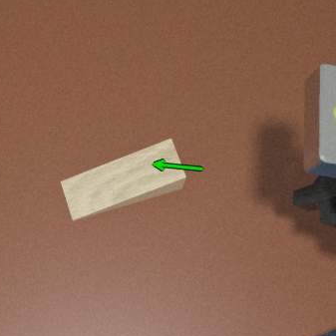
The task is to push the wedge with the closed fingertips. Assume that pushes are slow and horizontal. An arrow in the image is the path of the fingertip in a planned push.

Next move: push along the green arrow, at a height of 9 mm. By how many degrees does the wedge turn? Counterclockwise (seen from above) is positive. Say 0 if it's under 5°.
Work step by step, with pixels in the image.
The push goes from (201, 168) to (154, 164).
In the image, it goes mostly left.
The center of mass is at (136, 177).
The push's line passes above the center of mass.
Pushing left, above the center of mass, turns it counterclockwise.
Answer: 9
